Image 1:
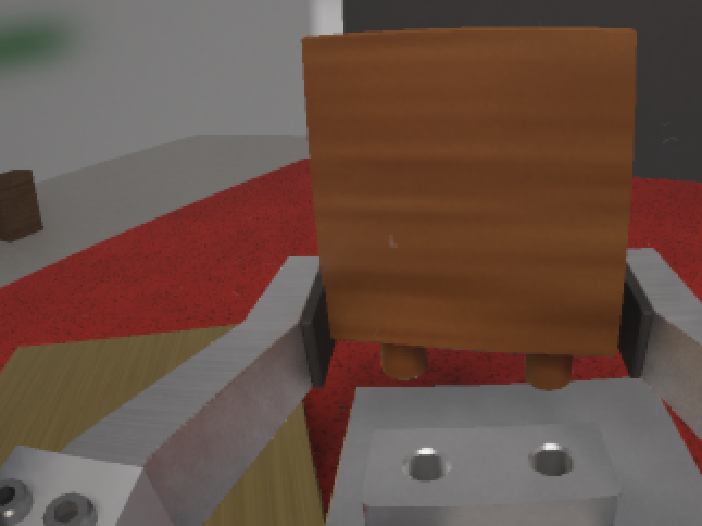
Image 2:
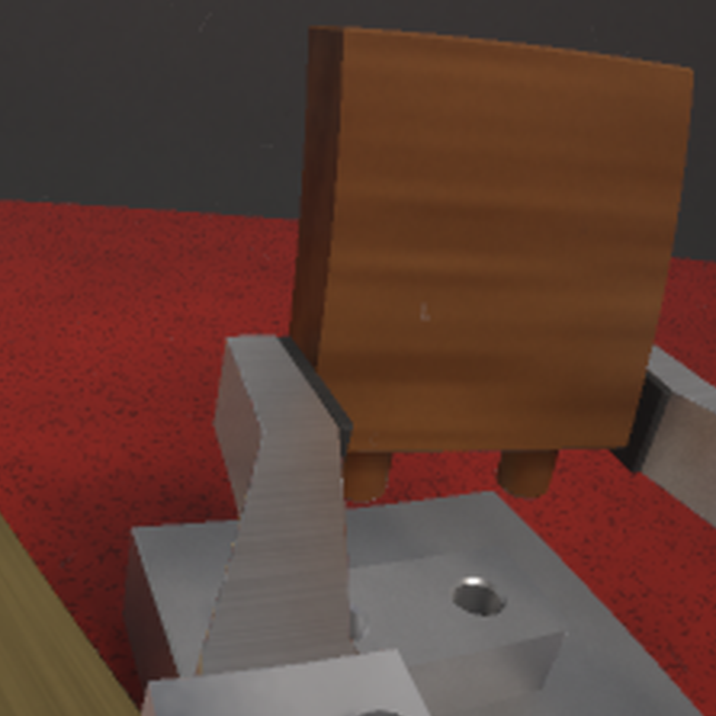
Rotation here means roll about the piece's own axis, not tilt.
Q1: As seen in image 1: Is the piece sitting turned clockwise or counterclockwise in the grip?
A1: clockwise
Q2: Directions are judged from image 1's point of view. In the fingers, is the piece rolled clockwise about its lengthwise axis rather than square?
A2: yes
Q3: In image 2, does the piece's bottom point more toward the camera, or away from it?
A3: away
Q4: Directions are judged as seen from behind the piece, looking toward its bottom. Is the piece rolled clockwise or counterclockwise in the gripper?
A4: clockwise
